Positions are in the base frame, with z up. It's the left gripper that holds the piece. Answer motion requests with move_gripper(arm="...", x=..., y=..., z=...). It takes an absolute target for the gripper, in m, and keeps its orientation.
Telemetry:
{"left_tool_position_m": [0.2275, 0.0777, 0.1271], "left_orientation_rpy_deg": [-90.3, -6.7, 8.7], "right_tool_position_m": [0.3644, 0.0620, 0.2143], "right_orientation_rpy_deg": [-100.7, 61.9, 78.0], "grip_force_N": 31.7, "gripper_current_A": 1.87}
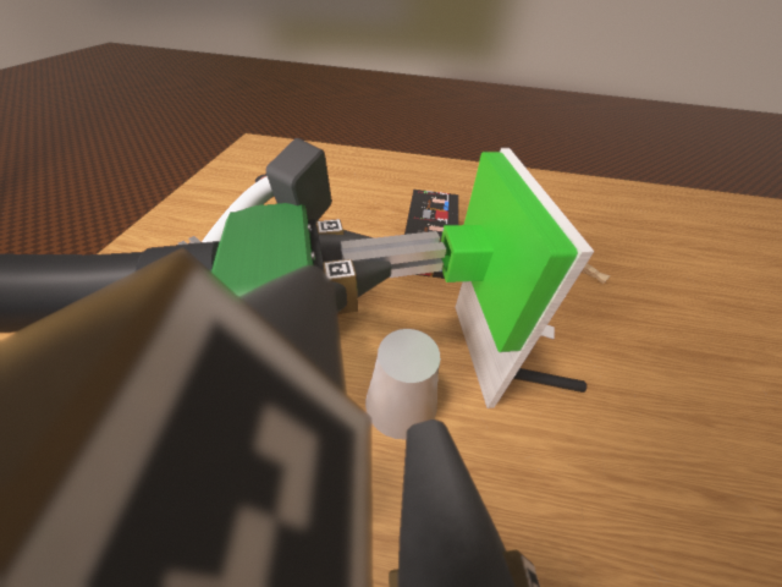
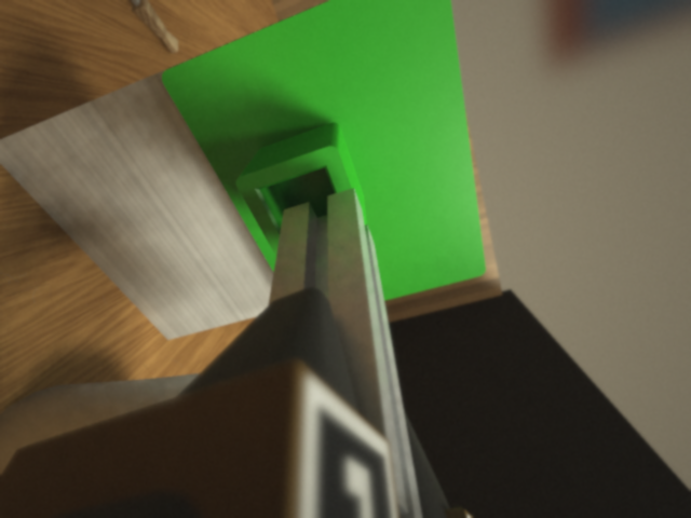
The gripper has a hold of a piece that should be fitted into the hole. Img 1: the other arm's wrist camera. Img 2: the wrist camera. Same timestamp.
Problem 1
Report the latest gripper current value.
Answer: 1.87 A

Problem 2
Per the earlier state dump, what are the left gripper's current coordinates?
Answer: [0.2275, 0.0777, 0.1271]
